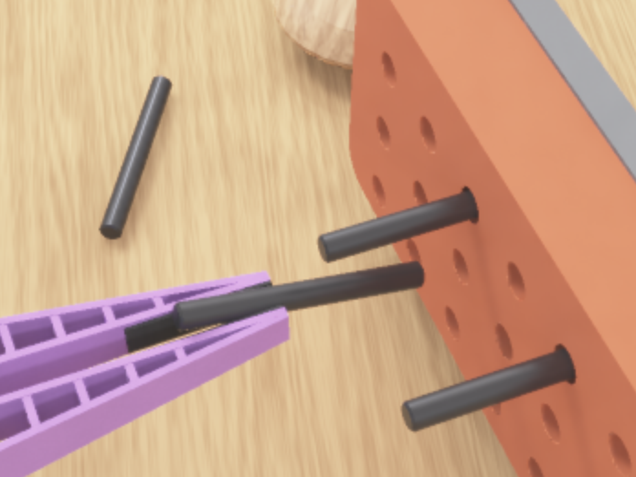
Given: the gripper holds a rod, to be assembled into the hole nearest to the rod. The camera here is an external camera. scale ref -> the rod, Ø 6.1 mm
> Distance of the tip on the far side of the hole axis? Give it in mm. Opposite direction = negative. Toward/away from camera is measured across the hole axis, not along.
0
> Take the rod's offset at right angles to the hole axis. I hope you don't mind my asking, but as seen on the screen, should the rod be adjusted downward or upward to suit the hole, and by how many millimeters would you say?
Downward, 1 mm
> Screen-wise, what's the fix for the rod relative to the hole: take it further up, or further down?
Take it further down on the screen.
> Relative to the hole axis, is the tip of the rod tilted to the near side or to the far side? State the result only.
far side
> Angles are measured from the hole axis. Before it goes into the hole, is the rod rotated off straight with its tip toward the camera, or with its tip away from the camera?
It's rotated with its tip away from the camera.
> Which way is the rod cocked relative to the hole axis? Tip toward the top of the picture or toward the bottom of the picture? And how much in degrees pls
down, 6°
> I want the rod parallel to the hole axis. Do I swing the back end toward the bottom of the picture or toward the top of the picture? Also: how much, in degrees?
down, 6°
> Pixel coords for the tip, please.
(419, 273)
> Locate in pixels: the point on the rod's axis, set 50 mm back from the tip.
(206, 311)
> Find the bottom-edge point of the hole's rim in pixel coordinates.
(465, 284)
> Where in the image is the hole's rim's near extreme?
(466, 265)
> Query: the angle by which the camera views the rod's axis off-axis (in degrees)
65°
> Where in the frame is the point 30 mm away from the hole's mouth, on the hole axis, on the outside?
(335, 306)
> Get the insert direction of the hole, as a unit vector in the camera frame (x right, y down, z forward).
[0.93, -0.27, 0.25]
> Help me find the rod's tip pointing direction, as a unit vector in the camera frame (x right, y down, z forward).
[0.92, -0.14, 0.37]
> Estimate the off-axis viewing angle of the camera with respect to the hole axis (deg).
71°
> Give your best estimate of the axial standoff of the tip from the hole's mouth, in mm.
9 mm
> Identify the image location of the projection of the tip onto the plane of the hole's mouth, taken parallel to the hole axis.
(458, 261)
